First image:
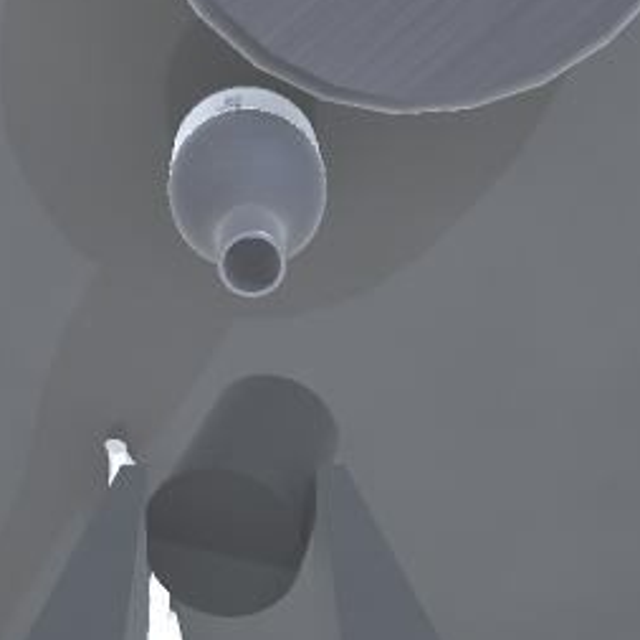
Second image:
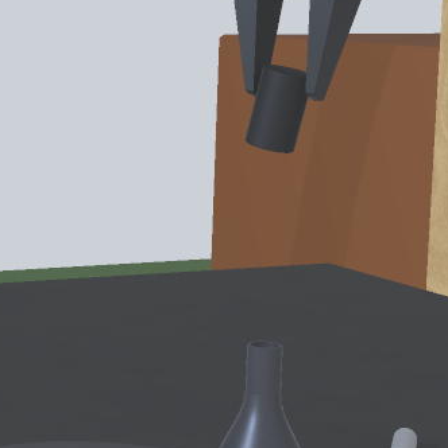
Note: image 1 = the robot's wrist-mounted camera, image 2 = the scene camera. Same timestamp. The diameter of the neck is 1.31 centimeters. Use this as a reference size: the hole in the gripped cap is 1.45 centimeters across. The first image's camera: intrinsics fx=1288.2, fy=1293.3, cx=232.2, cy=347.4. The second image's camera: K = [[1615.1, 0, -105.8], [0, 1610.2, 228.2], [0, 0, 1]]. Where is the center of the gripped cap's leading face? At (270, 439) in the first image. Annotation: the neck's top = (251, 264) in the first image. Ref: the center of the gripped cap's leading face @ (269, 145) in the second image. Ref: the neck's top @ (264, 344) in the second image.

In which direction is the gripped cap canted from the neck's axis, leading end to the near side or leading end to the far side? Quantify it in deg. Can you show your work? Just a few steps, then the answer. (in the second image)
If it were straight, the gripped cap would be seen about 85° from end-on
It's seen about 79° from end-on
Its back end leans 85 - 79 = 6° to the near side, so its leading end points to the far side
Answer: 6° to the far side

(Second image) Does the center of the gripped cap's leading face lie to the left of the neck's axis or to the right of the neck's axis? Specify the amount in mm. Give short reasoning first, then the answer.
Leading end at (269, 145), neck at (264, 344)
Gap along the axis ≈ 75.3 mm
Pushed straight on, it lands at (261, 345)
Its miss has a component of 3.8 px left
Scale that way ≈ 2.74 px/mm
Offset = 3.8 / 2.74 = 1.4 mm
Answer: 1.4 mm left

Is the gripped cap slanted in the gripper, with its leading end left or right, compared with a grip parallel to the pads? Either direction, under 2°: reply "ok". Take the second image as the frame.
Left

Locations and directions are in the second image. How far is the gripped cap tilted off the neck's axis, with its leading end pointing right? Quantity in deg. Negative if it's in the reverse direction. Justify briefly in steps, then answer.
Leading end at (269, 145)
20 mm back along its center line: (282, 93)
If it were straight, that would be at (271, 91)
The difference has a component of 11.3 px right
At about 2.81 px/mm, that's 11.3 / 2.81 = 4.0 mm
Its back end leans asin(4.0 / 20) = 12° that way, so its leading end points left
Answer: -12

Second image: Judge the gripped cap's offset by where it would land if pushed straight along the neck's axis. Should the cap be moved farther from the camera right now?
Yes

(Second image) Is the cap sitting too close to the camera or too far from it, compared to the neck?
Too close
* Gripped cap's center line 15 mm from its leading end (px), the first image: (246, 490)
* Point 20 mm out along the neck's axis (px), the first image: (254, 302)
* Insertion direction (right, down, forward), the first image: [-0.01, -0.38, 0.92]
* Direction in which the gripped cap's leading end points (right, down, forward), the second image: [-0.18, 0.94, 0.29]
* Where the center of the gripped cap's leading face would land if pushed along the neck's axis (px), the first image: (256, 255)

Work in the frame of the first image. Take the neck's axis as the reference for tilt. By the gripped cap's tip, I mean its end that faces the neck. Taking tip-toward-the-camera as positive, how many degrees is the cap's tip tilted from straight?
-3 degrees

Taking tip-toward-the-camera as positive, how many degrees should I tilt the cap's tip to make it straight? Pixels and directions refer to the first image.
3 degrees

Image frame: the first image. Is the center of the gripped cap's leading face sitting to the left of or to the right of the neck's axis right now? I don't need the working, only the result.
Right

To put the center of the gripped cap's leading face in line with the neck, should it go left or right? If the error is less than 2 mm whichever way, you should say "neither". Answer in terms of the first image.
neither
